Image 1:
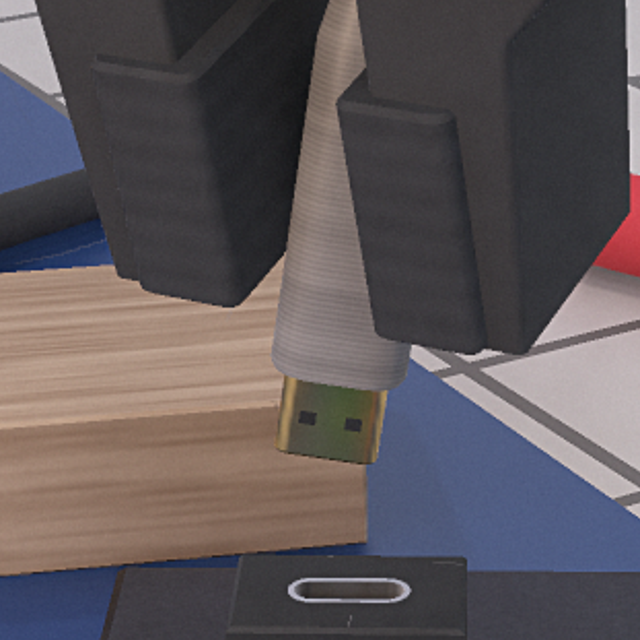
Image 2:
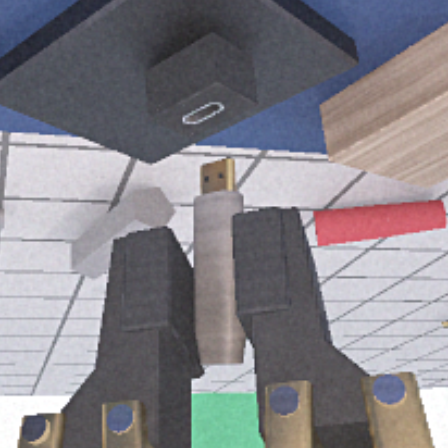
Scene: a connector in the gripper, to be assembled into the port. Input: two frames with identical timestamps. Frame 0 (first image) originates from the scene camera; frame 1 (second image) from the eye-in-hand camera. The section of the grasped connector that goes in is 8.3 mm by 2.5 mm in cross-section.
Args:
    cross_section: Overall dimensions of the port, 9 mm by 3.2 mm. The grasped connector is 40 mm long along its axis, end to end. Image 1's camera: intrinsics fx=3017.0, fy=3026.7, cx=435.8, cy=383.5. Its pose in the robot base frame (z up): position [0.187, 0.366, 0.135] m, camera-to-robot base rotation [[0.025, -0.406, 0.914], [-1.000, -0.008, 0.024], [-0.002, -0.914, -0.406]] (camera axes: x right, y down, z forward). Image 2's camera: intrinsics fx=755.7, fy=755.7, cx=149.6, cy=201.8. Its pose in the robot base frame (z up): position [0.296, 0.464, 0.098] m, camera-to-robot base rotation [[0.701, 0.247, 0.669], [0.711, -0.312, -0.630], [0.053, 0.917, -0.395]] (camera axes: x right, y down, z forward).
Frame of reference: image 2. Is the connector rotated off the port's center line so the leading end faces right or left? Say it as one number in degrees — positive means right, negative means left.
4.2
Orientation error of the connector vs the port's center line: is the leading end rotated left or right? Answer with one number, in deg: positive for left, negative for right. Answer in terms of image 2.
-4.2
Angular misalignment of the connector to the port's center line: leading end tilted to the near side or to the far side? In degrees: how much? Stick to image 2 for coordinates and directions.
near side, 9.1 deg
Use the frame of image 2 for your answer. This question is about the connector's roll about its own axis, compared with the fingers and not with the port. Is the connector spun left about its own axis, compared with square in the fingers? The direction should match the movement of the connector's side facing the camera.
yes
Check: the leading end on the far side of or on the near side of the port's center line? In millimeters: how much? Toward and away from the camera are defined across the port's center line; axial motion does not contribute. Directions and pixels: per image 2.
near side, 0.3 mm
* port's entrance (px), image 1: [349, 590]
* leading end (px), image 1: [325, 454]
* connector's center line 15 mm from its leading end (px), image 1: [352, 277]
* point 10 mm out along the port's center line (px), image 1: [347, 479]
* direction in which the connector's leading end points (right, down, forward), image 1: [-0.15, 0.93, 0.33]
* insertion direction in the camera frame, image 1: [0.00, 0.91, 0.41]
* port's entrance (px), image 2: [202, 113]
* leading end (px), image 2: [217, 162]
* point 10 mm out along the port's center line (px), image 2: [206, 156]
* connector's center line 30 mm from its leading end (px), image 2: [220, 313]
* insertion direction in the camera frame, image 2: [-0.05, -0.92, 0.39]
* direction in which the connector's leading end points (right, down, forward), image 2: [0.00, -0.97, 0.24]
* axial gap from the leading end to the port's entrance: 11.7 mm
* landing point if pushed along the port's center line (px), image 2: [212, 111]
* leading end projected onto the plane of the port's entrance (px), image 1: [327, 584]
